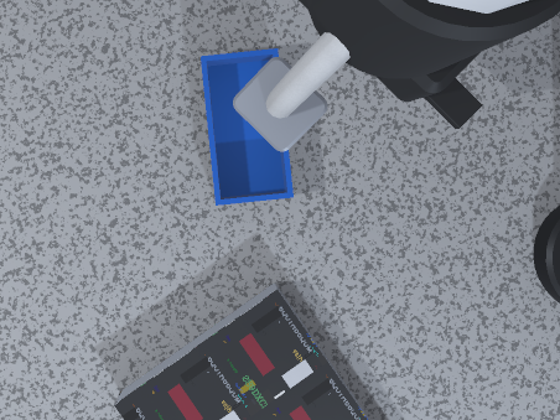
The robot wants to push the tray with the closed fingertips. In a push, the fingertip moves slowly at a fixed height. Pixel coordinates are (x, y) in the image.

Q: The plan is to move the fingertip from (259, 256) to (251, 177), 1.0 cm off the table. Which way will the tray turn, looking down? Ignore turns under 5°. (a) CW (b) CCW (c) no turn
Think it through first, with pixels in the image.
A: In the image, it goes mostly up.
The center of mass is at (246, 127).
The push's line passes through the center of mass.
Pushing up, through the center of mass, slides it with almost no turn.
Answer: c
